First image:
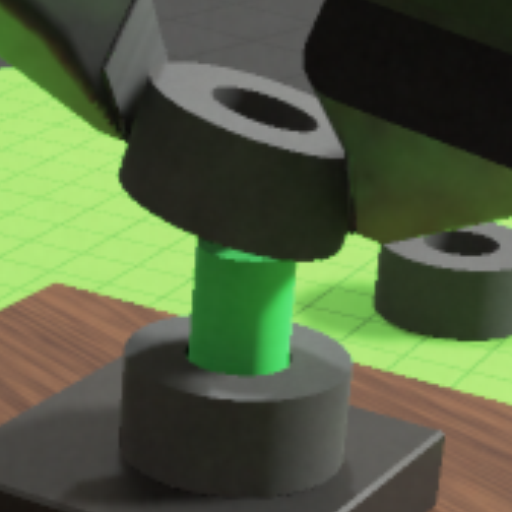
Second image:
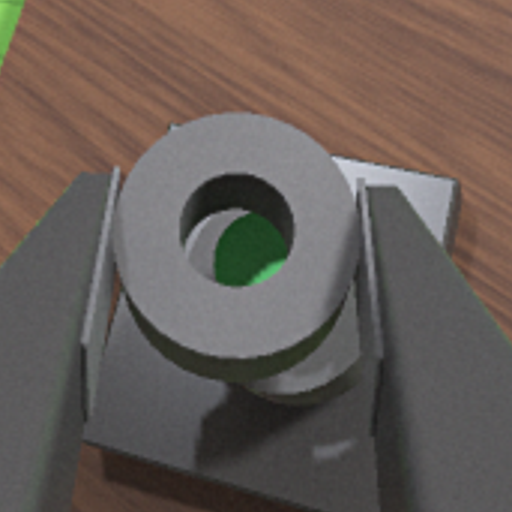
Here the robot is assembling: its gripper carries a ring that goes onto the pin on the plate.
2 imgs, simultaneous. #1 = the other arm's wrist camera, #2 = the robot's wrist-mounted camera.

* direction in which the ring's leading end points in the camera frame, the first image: [-0.28, 0.86, 0.44]
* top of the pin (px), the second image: (260, 259)
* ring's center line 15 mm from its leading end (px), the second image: (236, 228)
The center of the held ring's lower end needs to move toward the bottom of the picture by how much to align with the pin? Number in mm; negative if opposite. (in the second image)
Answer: -1.3
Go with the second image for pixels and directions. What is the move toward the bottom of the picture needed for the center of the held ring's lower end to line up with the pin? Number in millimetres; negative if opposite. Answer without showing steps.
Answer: -1.3
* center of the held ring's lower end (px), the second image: (235, 261)
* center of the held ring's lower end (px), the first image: (229, 210)
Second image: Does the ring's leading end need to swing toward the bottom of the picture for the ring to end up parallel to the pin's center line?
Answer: no
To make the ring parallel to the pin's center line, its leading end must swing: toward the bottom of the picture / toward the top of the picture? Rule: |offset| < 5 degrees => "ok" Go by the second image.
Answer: ok
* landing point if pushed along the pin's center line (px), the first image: (227, 244)
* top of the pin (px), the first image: (247, 243)
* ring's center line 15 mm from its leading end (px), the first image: (264, 109)
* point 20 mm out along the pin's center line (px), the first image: (258, 104)
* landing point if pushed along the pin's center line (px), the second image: (243, 269)
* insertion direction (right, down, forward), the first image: [-0.04, 0.90, 0.44]
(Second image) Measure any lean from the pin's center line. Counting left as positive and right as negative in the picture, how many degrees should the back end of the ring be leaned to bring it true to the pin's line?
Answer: 14°
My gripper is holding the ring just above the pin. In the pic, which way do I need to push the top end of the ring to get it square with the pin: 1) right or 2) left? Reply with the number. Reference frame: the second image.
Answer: 2
